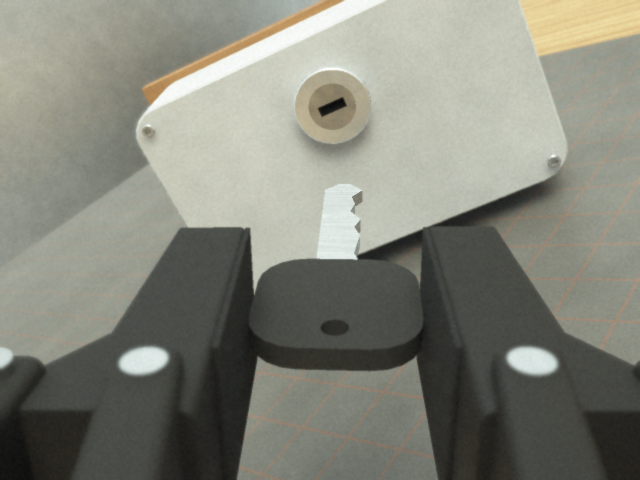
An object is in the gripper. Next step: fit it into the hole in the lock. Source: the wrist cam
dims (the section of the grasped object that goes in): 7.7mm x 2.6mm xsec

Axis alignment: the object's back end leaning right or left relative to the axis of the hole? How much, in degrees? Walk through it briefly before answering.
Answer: Tip at [344, 190]
50 mm back along its center line: [335, 327]
If it were straight, that would be at [345, 317]
The difference has a component of 9.7 px left
At about 7.0 px/mm, that's 9.7 / 7.0 = 1.4 mm
Its back end leans asin(1.4 / 50) = 2° that way, so its tip points right
=> 2 degrees left
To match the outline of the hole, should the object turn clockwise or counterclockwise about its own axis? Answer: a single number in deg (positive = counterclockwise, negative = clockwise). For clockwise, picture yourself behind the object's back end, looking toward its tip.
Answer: 24
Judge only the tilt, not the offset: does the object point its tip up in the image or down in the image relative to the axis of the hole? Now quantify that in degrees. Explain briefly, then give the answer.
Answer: Tip at [344, 190]
50 mm back along its center line: [335, 327]
If it were straight, that would be at [345, 317]
The difference has a component of 10.5 px down in the image
At about 5.99 px/mm, that's 10.5 / 5.99 = 1.8 mm
Its back end leans asin(1.8 / 50) = 2° that way, so its tip points up in the image
=> 2 degrees up
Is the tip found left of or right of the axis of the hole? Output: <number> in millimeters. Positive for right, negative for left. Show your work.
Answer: Tip at [344, 190], hole at [332, 107]
Gap along the axis ≈ 68.2 mm
Pushed straight in, it lands at [344, 103]
Its miss has a component of 12.2 px right
Scale that way ≈ 3.46 px/mm
Offset = 12.2 / 3.46 = 3.5 mm
=> 3.5
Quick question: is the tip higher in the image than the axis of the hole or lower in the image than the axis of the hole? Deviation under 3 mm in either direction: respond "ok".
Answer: ok
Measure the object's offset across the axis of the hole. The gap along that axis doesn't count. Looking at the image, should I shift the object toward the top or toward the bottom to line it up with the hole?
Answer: Shift it toward the bottom of the image.
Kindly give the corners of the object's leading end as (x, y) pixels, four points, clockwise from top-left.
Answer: [339, 184], [350, 184], [350, 195], [339, 195]
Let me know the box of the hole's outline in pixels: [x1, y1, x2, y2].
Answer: [317, 96, 347, 117]
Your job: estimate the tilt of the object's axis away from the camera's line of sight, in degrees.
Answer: 23
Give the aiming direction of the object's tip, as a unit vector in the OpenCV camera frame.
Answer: [0.06, -0.46, 0.89]
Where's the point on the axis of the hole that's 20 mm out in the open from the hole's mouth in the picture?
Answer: [331, 126]
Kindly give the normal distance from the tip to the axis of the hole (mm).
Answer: 3.7
